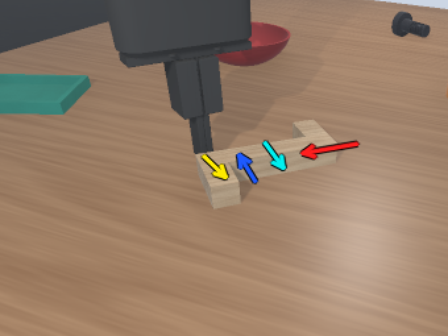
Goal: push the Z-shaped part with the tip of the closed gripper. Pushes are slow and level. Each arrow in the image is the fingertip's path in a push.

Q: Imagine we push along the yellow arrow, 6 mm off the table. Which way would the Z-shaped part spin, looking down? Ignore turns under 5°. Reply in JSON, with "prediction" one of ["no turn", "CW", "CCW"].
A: {"prediction": "CCW"}
